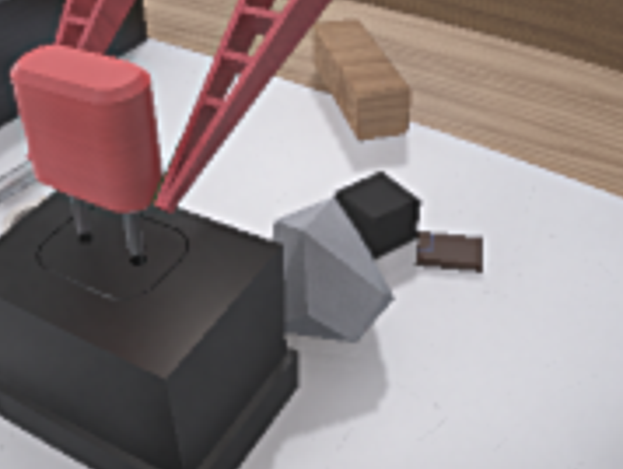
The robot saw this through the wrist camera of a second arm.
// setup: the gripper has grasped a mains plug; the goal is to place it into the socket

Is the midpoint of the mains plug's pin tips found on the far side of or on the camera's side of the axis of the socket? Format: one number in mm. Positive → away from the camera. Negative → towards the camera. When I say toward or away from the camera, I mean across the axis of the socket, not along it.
0

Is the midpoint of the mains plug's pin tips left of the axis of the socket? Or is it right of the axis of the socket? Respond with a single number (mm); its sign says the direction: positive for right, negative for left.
0

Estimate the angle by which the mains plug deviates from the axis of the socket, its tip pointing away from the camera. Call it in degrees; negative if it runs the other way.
-0.2
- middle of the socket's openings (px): (111, 248)
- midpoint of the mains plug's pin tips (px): (110, 240)
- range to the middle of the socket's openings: 23.2 cm
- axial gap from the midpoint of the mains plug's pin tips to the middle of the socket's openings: 3 mm
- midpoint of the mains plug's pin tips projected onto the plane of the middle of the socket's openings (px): (112, 248)
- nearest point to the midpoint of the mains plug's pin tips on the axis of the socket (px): (110, 240)
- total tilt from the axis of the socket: 0.2 degrees
